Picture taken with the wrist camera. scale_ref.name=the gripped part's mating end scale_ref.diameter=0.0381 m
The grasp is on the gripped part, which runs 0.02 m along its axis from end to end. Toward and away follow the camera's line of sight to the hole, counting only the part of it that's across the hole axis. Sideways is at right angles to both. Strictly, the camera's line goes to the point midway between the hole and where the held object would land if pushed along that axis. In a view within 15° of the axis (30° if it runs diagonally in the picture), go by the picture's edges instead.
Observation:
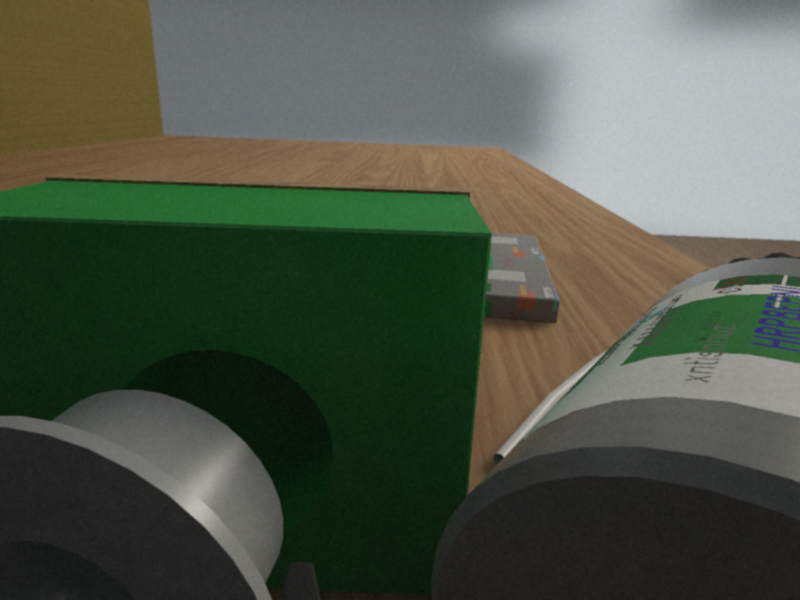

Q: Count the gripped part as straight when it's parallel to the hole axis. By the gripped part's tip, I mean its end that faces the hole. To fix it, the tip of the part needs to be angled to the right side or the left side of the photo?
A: It needs to be angled to the left side.
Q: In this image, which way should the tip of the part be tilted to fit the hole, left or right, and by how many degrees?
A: Left, 8 degrees
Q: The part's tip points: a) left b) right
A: b
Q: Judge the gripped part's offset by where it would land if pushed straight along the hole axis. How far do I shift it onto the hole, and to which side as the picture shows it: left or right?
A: 4.4 mm to the right
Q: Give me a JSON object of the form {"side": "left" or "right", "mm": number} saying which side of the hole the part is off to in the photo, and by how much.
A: {"side": "left", "mm": 4.4}
